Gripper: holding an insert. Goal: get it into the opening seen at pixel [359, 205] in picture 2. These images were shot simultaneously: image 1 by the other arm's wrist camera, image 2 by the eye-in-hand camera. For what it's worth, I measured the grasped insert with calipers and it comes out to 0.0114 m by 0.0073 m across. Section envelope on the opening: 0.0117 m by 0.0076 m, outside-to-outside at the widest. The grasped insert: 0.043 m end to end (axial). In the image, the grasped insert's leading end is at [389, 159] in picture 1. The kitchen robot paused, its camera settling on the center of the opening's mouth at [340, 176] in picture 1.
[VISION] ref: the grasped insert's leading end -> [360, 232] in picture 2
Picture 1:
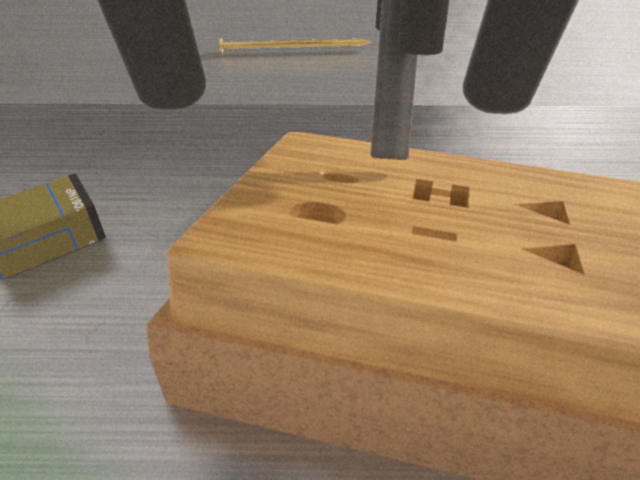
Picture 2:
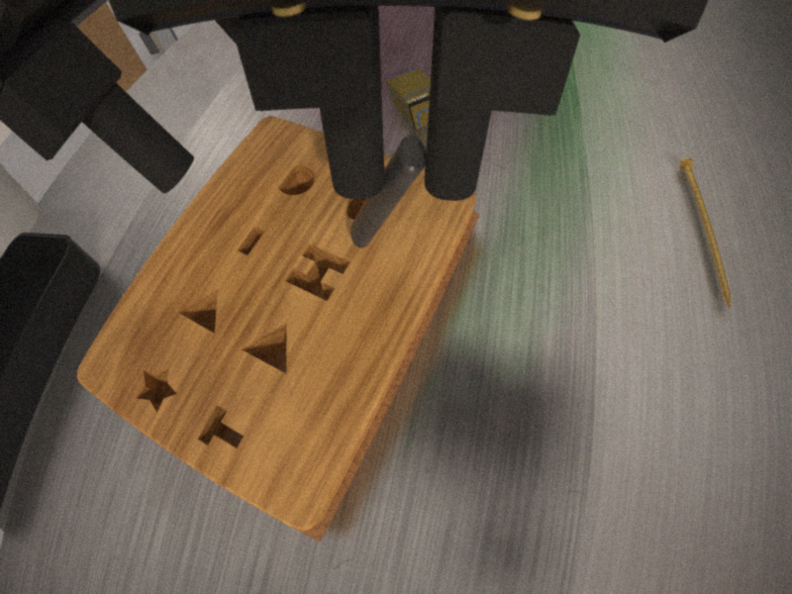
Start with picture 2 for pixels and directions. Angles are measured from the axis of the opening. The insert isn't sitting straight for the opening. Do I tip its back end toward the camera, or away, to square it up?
Away
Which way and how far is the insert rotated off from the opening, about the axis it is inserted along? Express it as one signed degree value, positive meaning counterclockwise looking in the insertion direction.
+24°
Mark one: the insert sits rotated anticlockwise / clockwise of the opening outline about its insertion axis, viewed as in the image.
anticlockwise
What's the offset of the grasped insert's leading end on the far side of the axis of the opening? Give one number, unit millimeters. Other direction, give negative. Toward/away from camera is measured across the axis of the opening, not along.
-14
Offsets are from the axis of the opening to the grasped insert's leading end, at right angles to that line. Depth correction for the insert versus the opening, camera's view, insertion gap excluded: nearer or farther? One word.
farther
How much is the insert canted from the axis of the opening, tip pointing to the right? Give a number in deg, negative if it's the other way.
-18
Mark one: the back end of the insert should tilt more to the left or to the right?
left
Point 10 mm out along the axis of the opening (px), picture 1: [343, 143]
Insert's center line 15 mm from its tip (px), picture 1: [393, 105]
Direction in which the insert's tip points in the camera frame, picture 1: [-0.06, 0.98, 0.17]
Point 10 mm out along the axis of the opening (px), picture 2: [359, 187]
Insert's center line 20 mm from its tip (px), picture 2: [381, 200]
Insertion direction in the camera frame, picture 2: [-0.05, 0.41, 0.91]
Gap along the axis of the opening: 5 mm
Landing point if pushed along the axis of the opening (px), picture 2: [361, 240]
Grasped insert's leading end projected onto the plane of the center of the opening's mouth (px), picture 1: [387, 174]
